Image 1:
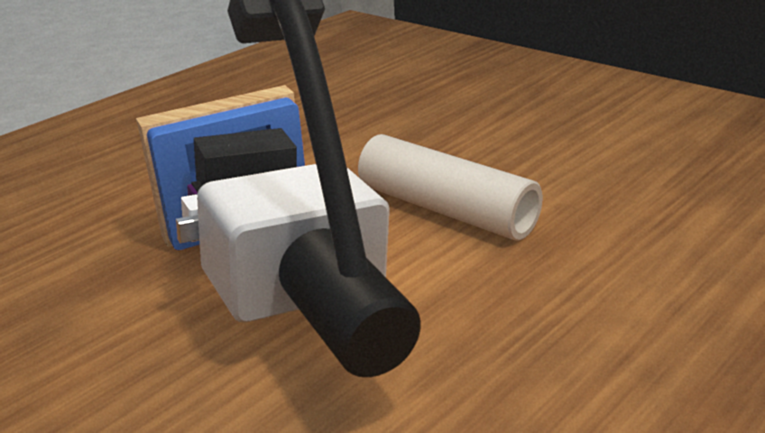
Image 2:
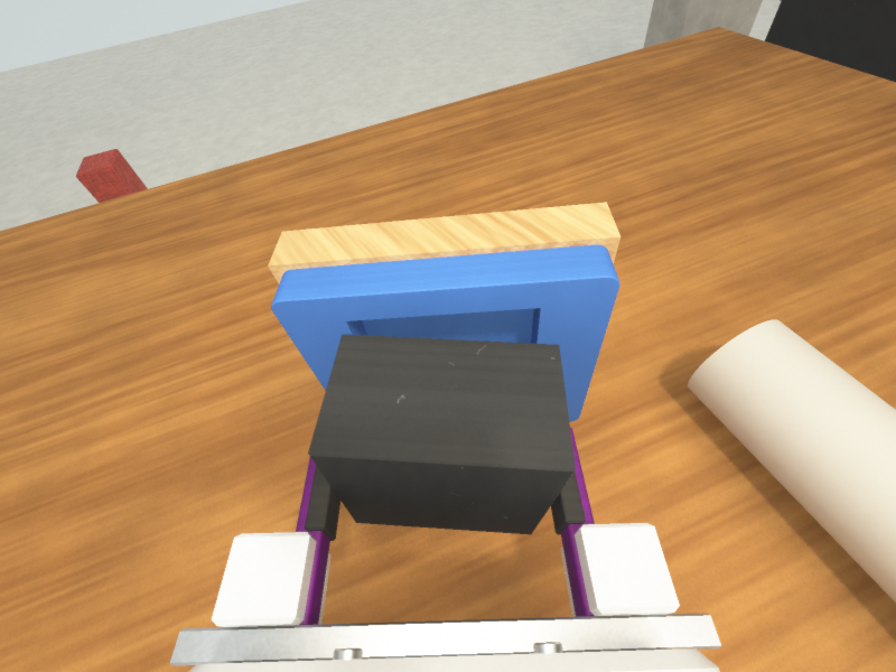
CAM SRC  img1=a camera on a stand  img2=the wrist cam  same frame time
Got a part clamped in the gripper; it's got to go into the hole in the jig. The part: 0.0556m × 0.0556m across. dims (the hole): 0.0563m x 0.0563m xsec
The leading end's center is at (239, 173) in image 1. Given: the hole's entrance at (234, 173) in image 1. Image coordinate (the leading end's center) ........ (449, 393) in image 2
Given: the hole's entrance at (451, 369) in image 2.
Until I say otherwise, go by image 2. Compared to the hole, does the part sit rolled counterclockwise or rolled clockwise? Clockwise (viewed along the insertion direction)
Clockwise
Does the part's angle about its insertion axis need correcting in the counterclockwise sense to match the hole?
Yes.
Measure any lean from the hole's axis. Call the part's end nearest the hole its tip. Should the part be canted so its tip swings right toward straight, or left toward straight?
Left
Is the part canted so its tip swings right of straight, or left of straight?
Right
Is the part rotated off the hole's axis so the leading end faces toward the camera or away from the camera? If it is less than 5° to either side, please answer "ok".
ok
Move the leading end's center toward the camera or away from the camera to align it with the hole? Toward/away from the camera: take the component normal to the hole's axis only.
Away
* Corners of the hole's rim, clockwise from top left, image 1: (184, 144), (270, 124), (280, 200), (199, 222)
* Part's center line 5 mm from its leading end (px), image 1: (241, 176)
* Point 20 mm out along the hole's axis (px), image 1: (244, 186)
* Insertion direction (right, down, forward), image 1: [-0.43, -0.43, 0.79]
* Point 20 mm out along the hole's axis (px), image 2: (451, 422)
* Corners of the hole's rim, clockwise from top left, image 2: (346, 321), (540, 307), (530, 405), (388, 412)
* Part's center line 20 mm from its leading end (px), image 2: (444, 456)
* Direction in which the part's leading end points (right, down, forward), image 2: [0.06, -0.78, 0.62]
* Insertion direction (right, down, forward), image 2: [0.01, -0.78, 0.62]
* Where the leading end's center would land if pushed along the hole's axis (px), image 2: (449, 358)
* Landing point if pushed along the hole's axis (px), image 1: (233, 165)
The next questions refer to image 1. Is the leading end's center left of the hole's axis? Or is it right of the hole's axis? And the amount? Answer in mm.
0 mm
